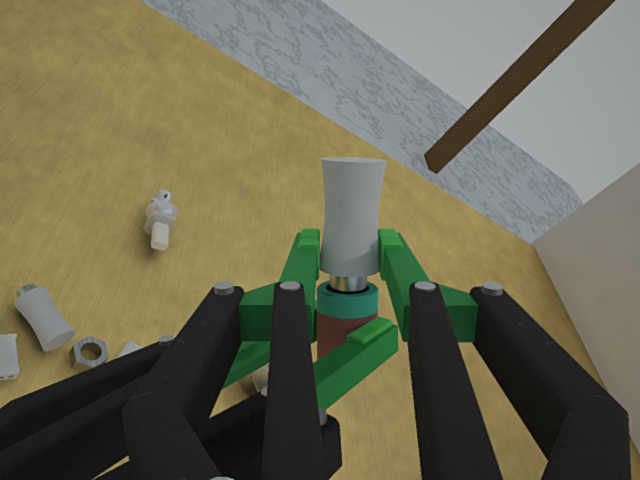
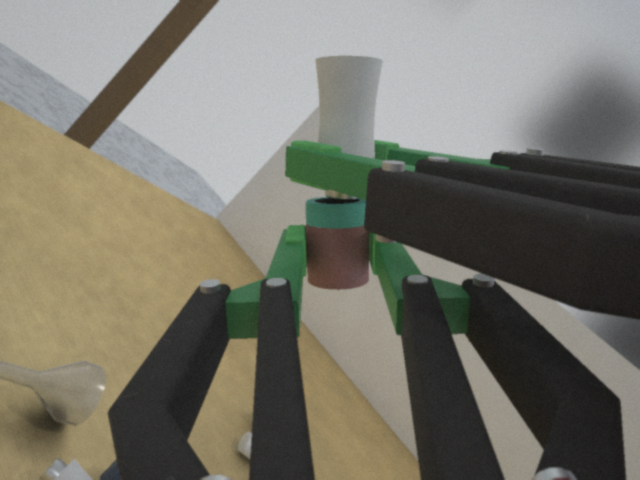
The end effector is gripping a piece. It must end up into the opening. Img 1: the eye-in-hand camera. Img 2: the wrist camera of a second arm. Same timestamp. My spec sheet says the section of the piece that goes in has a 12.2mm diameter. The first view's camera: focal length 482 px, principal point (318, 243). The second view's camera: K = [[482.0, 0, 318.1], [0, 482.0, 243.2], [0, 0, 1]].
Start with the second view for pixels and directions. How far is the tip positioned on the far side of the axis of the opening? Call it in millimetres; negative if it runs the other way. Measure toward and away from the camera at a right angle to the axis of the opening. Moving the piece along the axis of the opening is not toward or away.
-2
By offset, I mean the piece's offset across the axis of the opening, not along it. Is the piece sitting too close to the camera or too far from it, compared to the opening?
Too close
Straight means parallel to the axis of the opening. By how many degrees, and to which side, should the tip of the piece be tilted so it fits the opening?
3° to the right
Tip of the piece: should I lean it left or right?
Right.
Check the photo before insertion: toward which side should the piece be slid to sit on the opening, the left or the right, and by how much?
The left, 2 mm
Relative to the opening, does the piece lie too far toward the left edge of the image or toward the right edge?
It lies too far toward the right edge.
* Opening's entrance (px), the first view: (347, 287)
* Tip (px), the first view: (348, 285)
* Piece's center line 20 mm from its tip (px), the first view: (350, 224)
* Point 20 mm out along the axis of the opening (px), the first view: (347, 227)
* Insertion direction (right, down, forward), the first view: [0.01, 0.98, 0.21]
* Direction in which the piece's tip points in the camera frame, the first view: [-0.03, 0.97, 0.24]
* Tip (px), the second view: (344, 196)
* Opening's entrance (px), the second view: (337, 200)
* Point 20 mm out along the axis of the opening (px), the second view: (336, 136)
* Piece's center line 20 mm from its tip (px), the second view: (346, 131)
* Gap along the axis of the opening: 2 mm
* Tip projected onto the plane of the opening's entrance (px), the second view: (344, 201)
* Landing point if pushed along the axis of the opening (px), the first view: (348, 290)
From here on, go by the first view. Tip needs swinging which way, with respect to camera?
Toward the camera.
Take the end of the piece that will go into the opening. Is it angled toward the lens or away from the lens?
Away from the lens
